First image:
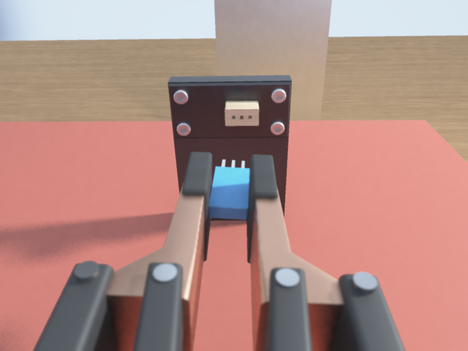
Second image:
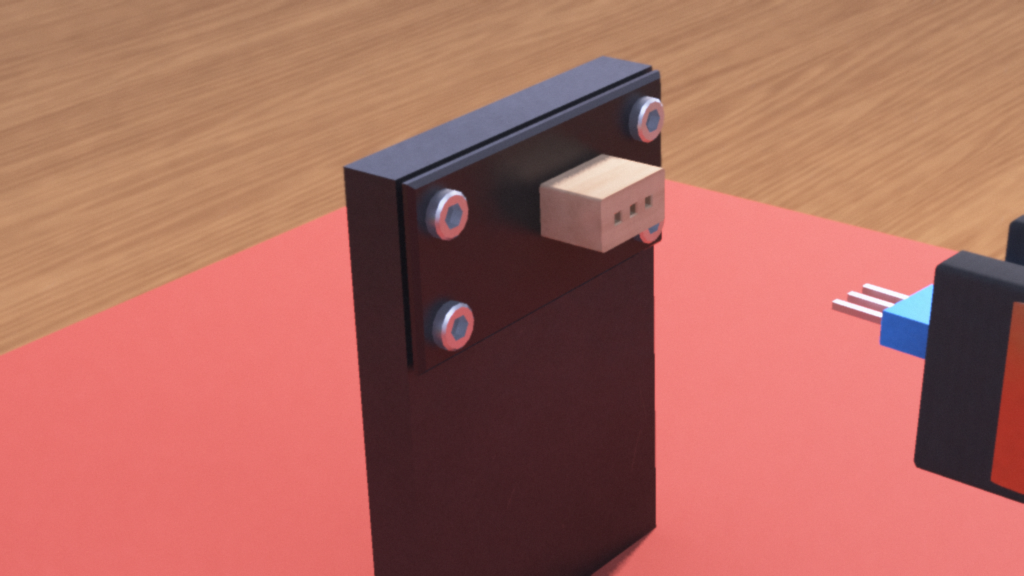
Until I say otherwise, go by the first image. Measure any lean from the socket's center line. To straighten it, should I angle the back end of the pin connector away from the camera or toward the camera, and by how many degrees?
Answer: Toward the camera, 2 degrees
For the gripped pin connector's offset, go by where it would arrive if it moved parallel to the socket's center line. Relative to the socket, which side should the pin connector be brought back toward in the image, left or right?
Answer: Right
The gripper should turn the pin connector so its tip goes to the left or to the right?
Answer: So the tip goes to the left.
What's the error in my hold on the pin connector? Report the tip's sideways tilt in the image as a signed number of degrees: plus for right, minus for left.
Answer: 2°
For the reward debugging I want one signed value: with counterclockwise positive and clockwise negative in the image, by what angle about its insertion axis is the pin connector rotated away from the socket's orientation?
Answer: -3°
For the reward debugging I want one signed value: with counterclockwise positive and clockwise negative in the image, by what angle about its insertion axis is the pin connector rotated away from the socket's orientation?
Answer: -3°
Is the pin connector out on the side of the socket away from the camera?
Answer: Yes
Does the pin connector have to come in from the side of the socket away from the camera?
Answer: Yes
